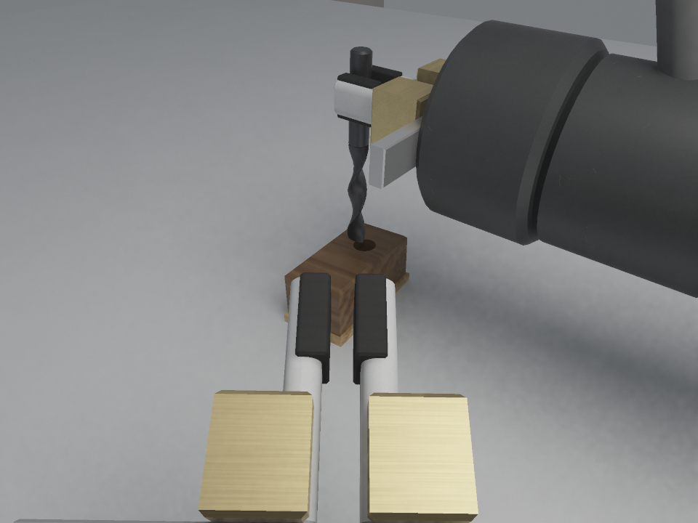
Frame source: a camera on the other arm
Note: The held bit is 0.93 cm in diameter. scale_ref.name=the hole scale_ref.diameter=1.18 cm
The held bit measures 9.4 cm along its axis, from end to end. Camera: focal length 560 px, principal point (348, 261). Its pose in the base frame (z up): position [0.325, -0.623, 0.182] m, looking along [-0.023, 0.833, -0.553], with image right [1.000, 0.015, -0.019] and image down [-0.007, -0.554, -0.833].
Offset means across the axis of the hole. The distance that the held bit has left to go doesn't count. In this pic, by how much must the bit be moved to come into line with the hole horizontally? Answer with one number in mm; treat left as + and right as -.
-4 mm

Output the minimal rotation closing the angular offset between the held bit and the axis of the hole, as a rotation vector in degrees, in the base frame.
[-2, -2, 0]

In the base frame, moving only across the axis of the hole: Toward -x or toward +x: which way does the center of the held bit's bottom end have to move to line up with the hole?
+x

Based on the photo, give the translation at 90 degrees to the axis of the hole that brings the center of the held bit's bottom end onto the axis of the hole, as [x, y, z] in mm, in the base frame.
[4.4, 2.3, 0.0]

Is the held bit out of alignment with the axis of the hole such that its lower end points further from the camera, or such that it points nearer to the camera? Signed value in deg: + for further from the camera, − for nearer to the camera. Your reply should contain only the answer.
2.5

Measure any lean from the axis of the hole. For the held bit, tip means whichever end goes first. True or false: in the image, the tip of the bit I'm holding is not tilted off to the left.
False

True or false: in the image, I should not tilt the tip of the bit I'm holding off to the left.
True

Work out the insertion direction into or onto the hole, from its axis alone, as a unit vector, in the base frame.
[0.00, 0.00, -1.00]

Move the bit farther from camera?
Yes

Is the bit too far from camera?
No
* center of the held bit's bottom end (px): (355, 239)
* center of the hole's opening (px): (364, 245)
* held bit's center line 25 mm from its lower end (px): (357, 195)
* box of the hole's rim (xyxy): [353, 239, 375, 251]
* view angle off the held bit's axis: 56.2°
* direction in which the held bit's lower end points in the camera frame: [-0.02, 0.81, 0.59]
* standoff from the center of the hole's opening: 5 mm
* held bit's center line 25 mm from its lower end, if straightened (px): (355, 194)
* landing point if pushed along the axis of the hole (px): (356, 247)
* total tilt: 3.2°
